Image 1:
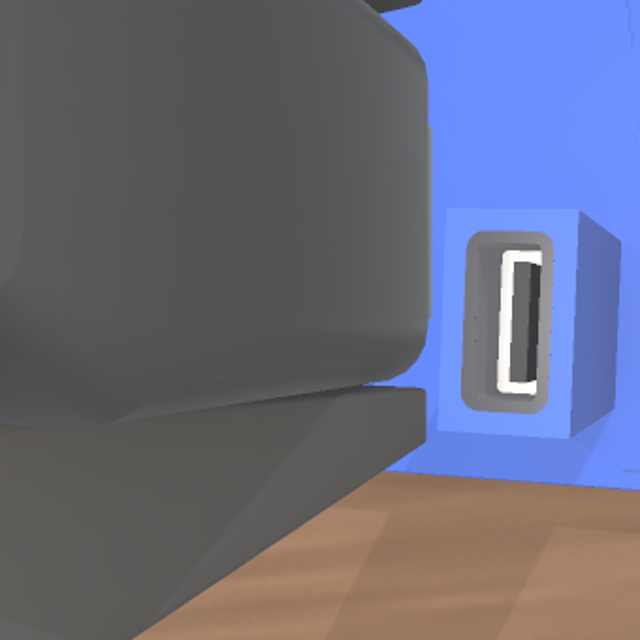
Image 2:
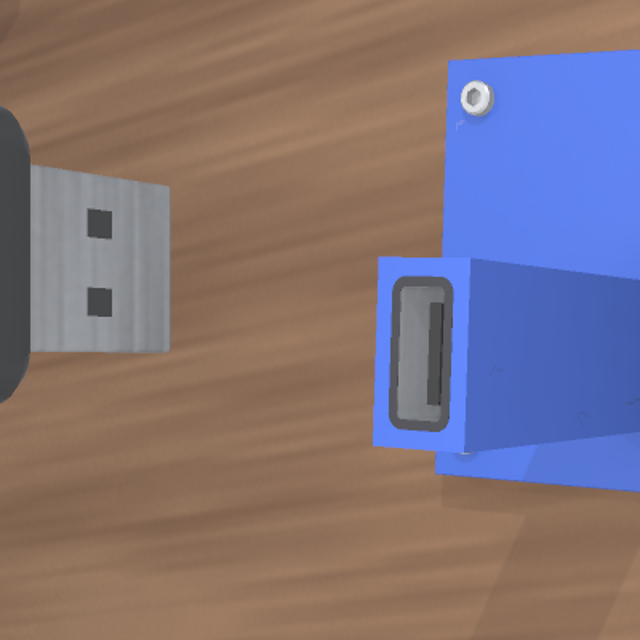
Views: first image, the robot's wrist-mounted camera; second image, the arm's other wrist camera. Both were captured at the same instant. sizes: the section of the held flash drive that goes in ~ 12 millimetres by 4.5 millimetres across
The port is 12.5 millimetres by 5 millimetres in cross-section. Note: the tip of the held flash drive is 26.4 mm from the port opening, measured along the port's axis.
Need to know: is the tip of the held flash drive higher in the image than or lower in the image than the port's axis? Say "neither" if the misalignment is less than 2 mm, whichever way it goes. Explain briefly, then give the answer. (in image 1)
Leading end at (396, 223), port at (507, 321)
Gap along the axis ≈ 26.4 mm
Pushed straight in, it lands at (472, 247)
Its miss has a component of 75.2 px toward the top of the picture
Scale that way ≈ 12.58 px/mm
Offset = 75.2 / 12.58 = 6.0 mm
=> Higher
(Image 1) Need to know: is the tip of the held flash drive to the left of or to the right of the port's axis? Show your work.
Leading end at (396, 223), port at (507, 321)
Gap along the axis ≈ 26.4 mm
Pushed straight in, it lands at (472, 247)
Its miss has a component of 34.0 px to the left
Scale that way ≈ 12.63 px/mm
Offset = 34.0 / 12.63 = 2.7 mm
=> Left
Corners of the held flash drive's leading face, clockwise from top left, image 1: (361, 128), (432, 124), (432, 320), (361, 320)
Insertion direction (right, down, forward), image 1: [0.34, 0.00, 0.94]
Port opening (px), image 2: (420, 353)
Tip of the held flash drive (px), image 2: (149, 270)
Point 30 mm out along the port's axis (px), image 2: (132, 351)
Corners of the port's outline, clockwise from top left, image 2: (401, 286), (445, 287), (440, 421), (396, 418)
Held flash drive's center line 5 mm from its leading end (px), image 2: (85, 264)
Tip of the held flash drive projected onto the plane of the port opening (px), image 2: (397, 289)
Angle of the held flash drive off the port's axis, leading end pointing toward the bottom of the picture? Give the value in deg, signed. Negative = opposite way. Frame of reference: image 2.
0
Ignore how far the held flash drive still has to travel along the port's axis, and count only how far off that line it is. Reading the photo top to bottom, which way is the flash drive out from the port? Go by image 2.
Toward the top
